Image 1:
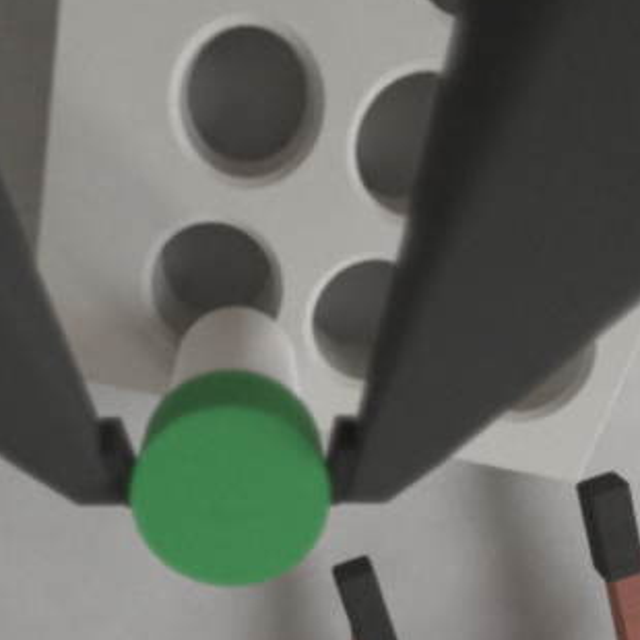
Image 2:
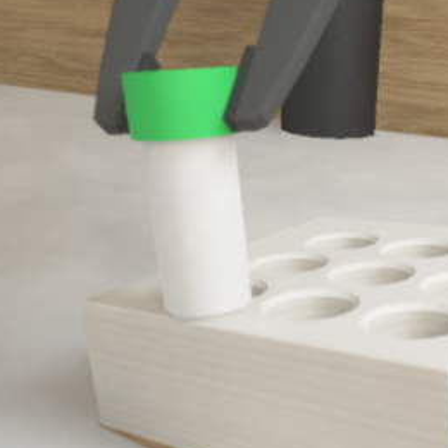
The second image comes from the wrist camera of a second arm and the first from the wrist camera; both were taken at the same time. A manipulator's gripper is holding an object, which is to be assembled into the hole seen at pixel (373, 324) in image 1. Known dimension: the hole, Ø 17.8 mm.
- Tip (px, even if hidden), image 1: [236, 364]
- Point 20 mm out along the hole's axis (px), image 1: [391, 367]
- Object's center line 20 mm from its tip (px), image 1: [234, 411]
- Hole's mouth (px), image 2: [310, 303]
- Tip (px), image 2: [209, 306]
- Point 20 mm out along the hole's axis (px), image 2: [302, 206]
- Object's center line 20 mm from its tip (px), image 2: [197, 210]
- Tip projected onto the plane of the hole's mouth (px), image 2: [209, 307]
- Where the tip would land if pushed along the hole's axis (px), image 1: [236, 363]

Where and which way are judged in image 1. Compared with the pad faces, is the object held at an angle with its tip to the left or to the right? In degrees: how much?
0°

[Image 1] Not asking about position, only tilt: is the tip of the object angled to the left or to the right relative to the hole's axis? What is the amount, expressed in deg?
0°

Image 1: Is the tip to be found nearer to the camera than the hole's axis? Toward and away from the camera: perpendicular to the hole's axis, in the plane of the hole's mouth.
No

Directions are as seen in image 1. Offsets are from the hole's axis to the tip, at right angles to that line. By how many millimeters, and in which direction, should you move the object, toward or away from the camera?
2 mm toward the camera

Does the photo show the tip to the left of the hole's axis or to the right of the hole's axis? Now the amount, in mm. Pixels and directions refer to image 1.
Left, 21 mm

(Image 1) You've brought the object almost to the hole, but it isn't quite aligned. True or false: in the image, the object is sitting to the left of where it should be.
True

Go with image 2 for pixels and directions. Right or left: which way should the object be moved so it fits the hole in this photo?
right

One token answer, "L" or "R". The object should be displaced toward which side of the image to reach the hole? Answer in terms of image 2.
R
